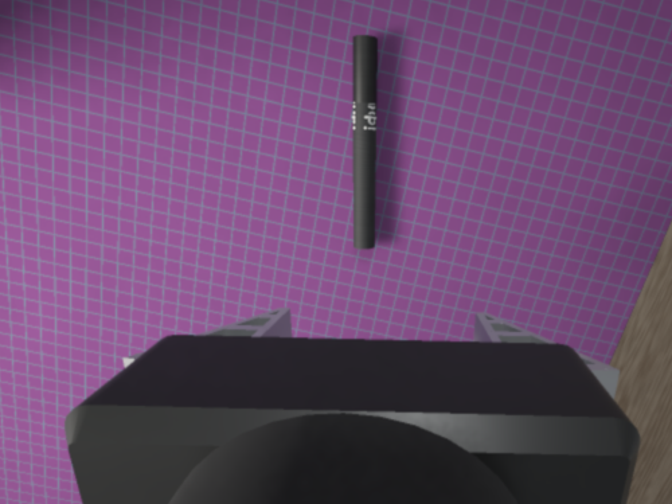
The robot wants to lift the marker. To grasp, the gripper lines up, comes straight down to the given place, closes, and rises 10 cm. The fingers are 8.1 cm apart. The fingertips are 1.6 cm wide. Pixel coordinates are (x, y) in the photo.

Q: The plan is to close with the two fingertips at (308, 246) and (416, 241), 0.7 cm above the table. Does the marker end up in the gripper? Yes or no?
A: Yes
